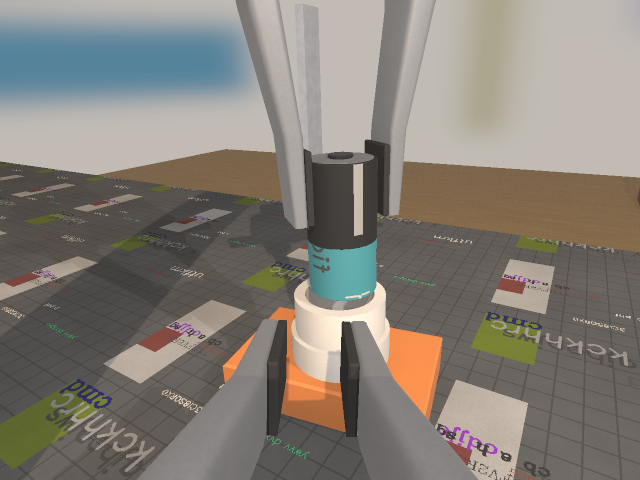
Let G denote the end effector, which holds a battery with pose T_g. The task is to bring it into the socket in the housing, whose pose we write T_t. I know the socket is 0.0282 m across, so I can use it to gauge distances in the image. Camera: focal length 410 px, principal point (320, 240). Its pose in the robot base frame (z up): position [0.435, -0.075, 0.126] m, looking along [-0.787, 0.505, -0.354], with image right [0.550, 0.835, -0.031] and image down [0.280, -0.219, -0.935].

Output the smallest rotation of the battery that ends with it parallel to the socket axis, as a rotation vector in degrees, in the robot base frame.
[0, 0, 0]
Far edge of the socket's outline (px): (339, 277)
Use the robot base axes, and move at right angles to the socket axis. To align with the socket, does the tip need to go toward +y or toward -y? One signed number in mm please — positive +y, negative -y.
1
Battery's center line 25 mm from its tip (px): (341, 225)
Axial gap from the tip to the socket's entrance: 5 mm
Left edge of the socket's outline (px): (305, 292)
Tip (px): (342, 285)
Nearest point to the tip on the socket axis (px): (339, 280)
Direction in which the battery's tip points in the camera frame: [0.04, 0.93, 0.35]
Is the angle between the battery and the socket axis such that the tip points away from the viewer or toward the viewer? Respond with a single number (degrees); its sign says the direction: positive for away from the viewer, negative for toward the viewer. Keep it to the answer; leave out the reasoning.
0
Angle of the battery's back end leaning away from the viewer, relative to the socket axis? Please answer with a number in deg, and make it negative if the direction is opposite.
0
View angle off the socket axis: 62 degrees
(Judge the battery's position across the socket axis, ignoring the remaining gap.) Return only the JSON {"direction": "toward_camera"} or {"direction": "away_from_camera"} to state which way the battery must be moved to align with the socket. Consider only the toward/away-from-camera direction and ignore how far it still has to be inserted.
{"direction": "away_from_camera"}
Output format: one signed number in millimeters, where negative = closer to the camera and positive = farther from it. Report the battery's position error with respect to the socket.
-4
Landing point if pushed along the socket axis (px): (343, 297)
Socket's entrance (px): (339, 292)
